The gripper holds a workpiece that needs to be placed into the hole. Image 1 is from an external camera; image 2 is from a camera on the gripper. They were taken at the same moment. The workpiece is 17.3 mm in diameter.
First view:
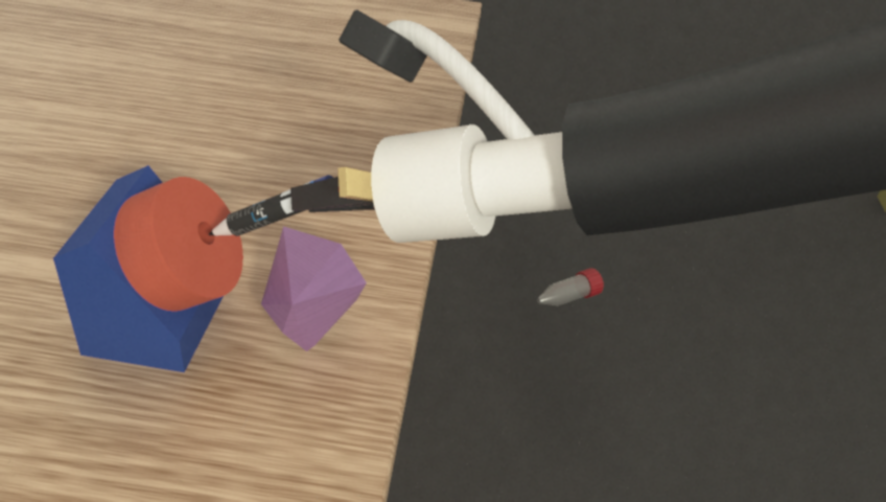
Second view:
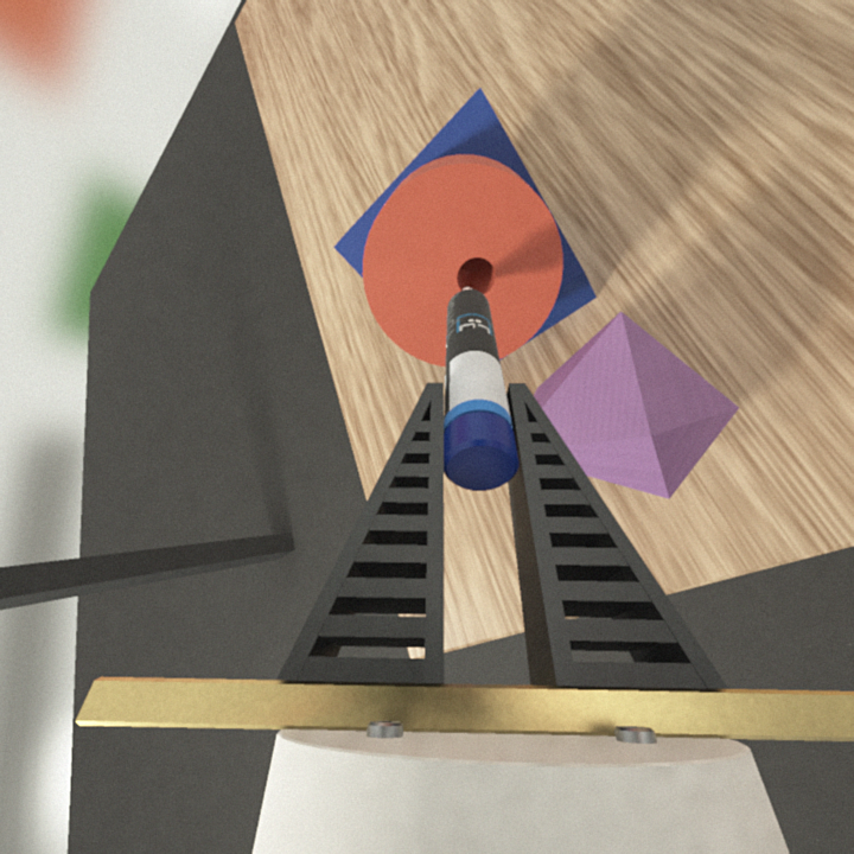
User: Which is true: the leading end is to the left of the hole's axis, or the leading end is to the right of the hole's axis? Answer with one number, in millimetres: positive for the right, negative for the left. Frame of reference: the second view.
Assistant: -4.8
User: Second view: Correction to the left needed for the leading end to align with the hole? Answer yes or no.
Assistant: no
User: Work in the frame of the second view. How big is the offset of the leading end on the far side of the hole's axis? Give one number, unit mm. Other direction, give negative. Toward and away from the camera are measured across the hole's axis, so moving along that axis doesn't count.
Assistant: 2.2
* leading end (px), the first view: x=209, y=234
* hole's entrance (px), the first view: x=206, y=233
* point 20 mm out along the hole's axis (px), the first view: x=227, y=224
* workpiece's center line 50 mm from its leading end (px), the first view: x=263, y=213
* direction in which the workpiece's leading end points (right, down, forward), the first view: [-0.88, 0.29, 0.39]
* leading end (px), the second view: x=466, y=288
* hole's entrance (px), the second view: x=476, y=277
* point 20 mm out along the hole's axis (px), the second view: x=478, y=294
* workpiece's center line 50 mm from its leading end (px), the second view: x=470, y=341
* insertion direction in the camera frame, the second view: [0.04, -0.66, 0.75]
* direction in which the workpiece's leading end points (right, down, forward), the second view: [0.04, -0.66, 0.75]
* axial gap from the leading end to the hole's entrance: 5.4 mm
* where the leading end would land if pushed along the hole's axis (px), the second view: x=466, y=284
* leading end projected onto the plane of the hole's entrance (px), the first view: x=203, y=236
